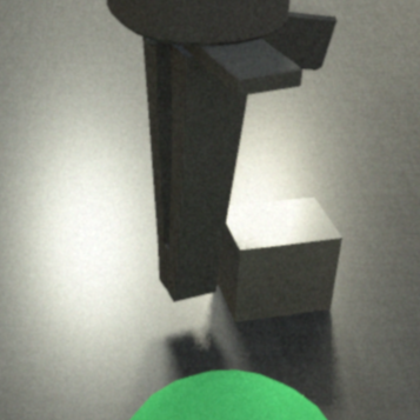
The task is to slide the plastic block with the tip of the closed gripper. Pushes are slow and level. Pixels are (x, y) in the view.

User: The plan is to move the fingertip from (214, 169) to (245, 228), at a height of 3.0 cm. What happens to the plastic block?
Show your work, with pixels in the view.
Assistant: In the view, it goes mostly down.
The center of mass is at (275, 258). Projected to the push's height, it's at (277, 237).
The push's line passes left of the center of mass.
Pushing down, left of the center of mass, turns it counterclockwise.
Answer: It slides, and turns counterclockwise by about 15° (seen from above).
